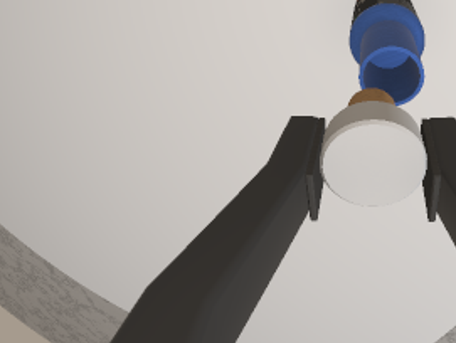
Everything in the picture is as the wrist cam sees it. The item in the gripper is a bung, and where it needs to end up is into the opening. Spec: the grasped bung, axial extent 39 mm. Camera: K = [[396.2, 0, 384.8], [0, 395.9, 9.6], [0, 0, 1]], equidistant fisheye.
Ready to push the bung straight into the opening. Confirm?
Not yet. Move the bung 0.0086 m to the right and 0.0073 m nearer to the camera. Then slide it straight in.
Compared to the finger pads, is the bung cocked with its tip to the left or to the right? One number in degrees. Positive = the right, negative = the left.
-1
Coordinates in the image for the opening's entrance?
(391, 77)
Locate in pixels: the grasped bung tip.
(371, 109)
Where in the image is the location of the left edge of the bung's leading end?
(347, 111)
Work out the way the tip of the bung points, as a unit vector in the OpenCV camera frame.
[-0.05, -0.20, 0.98]
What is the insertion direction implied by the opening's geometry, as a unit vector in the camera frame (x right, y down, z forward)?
[-0.03, -0.24, 0.97]
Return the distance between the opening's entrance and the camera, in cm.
15.9 cm
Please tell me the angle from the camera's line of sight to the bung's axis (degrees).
26 deg
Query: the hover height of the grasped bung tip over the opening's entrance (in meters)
0.0129 m
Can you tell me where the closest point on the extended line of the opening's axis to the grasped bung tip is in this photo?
(393, 91)
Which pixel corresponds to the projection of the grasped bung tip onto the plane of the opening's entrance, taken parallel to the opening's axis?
(371, 94)
